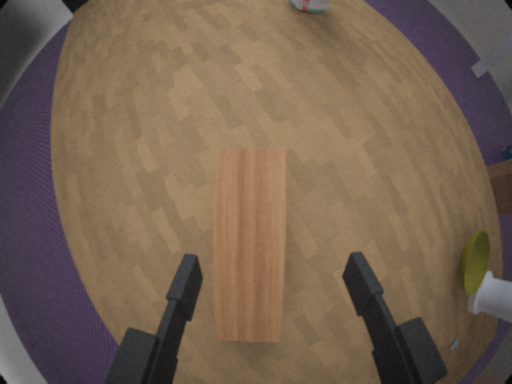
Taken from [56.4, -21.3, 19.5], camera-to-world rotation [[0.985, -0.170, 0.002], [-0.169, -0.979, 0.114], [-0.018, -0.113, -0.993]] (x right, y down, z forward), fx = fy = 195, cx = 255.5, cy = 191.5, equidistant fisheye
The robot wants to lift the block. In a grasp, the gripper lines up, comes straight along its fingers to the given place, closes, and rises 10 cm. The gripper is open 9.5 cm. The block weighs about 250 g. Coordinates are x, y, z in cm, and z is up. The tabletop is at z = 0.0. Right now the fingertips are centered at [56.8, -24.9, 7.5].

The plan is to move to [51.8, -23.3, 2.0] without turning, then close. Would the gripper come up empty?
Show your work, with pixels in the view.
Open fingertips: [167, 240] and [265, 244]
Their height above the table: 2.0 cm
Way in: a finger hits the block at [267, 279].
Answer: Yes.

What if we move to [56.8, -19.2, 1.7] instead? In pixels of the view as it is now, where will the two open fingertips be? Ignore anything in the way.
[208, 190] and [310, 190]

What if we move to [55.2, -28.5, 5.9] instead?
[197, 306] and [321, 307]

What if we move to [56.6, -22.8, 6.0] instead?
[199, 234] and [332, 233]

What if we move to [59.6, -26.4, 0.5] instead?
[252, 259] and [344, 255]
